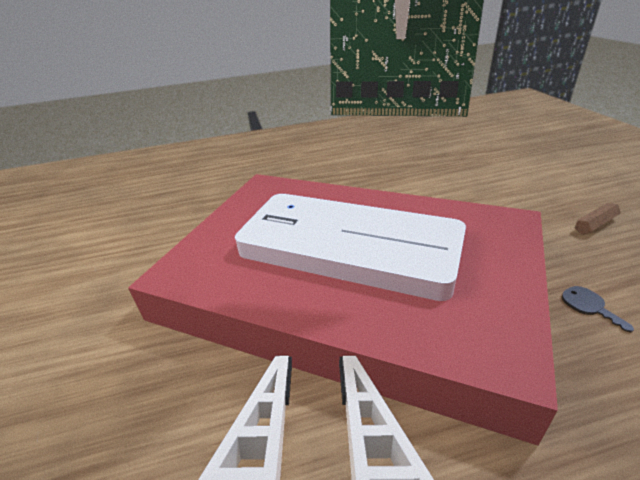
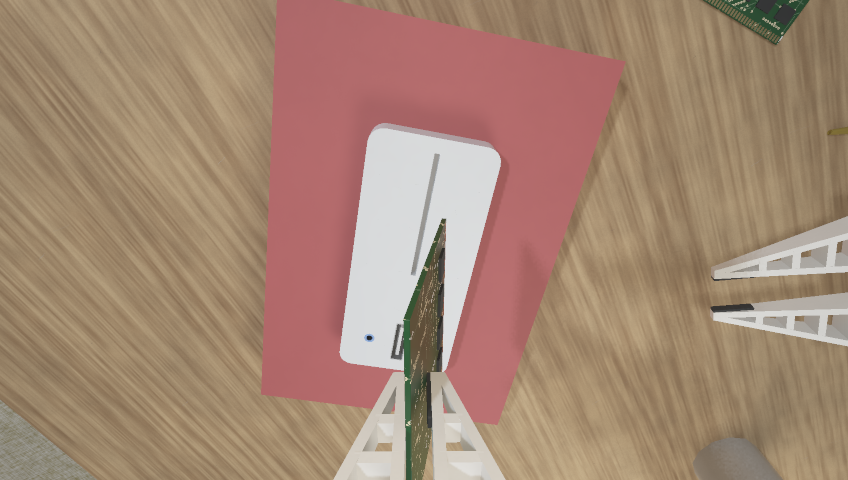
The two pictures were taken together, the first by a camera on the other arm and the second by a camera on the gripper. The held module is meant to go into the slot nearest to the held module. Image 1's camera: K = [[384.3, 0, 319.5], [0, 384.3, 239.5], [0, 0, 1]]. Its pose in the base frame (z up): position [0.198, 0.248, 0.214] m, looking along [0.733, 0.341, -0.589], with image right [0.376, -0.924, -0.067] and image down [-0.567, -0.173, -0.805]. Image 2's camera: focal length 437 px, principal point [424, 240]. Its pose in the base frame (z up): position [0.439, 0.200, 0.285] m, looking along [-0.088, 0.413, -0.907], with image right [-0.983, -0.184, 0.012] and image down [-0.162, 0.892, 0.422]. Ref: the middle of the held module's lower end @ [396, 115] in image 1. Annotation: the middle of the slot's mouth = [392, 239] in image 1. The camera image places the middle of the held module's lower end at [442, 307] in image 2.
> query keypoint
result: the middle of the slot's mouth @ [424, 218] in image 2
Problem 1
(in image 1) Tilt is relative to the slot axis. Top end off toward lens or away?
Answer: away
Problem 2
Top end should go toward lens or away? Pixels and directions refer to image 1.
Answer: toward
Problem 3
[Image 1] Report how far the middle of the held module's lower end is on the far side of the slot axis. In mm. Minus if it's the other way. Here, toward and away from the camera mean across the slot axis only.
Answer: -5.7
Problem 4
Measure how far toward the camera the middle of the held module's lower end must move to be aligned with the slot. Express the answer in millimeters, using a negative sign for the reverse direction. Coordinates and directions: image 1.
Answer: -5.7
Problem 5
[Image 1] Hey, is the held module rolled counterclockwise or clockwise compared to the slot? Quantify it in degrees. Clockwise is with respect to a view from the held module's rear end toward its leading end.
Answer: 10° counterclockwise
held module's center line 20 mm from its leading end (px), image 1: [399, 77]
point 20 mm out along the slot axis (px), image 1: [393, 215]
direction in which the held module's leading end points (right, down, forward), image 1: [0.02, 0.90, 0.43]
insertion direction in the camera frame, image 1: [0.07, 0.81, 0.59]
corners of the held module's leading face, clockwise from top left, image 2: [441, 222], [446, 222], [442, 379], [438, 378]
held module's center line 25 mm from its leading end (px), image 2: [431, 347]
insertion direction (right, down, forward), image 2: [-0.01, -0.42, 0.91]
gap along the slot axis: 90.3 mm
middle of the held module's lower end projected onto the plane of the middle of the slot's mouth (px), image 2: [434, 220]
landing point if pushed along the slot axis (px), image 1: [390, 243]
